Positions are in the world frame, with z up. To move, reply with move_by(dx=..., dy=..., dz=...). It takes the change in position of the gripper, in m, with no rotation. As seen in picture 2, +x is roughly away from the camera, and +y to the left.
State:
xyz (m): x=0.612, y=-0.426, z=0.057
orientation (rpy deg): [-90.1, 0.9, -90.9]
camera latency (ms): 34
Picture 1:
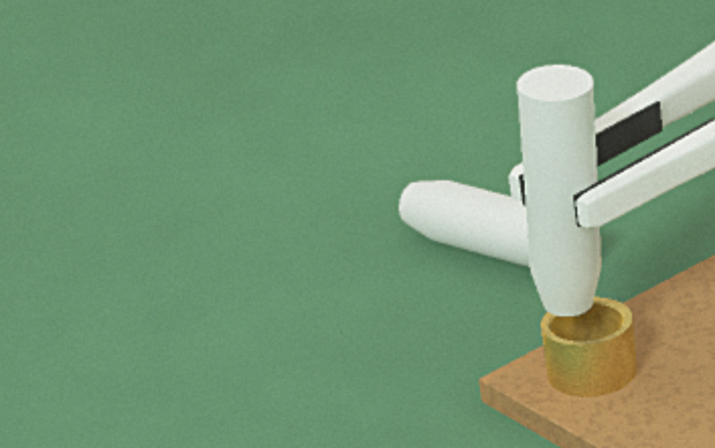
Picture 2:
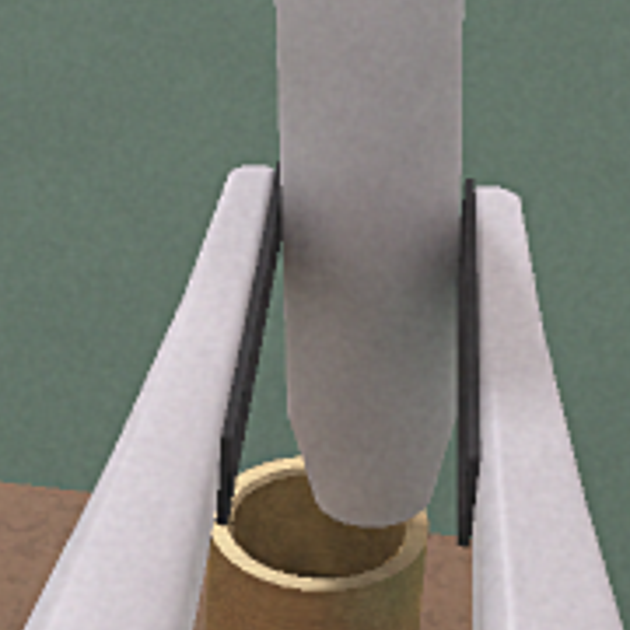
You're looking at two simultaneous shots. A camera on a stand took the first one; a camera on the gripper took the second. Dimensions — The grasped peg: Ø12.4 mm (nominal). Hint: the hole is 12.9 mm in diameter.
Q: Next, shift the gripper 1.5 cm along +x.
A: move_by(dx=0.015, dy=0.000, dz=0.000)
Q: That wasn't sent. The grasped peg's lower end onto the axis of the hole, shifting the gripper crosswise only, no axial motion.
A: move_by(dx=0.000, dy=0.004, dz=0.000)
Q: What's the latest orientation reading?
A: [-90.1, 0.9, -90.9]
